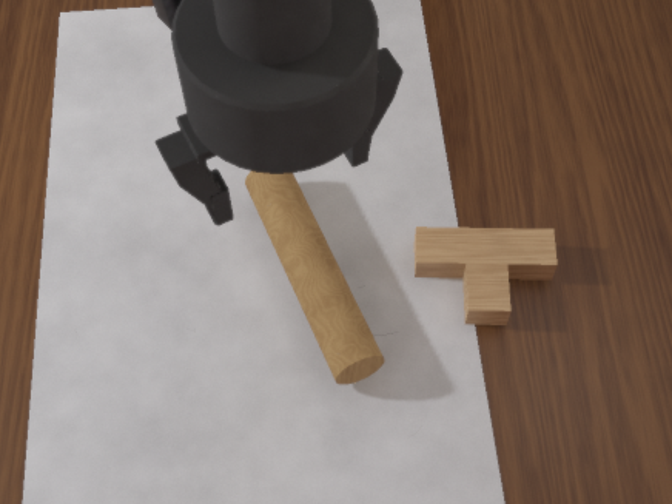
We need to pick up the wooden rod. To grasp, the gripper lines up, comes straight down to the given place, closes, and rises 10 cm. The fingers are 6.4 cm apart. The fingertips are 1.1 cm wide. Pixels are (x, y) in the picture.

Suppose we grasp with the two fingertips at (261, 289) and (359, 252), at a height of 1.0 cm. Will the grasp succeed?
Yes
